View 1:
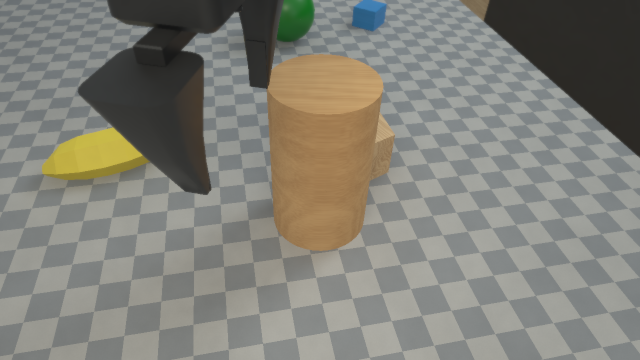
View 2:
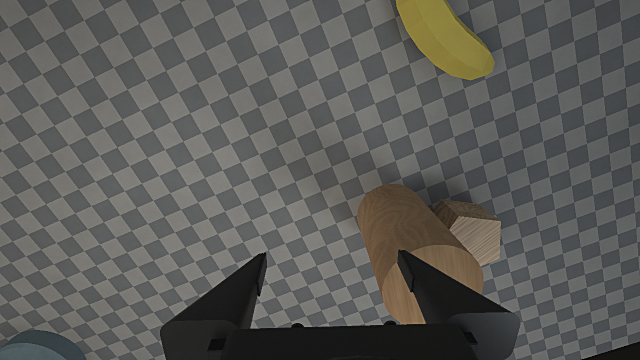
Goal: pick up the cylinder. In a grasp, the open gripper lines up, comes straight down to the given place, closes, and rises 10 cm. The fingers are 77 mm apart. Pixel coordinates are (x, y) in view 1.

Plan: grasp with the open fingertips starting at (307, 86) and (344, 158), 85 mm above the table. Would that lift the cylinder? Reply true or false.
true
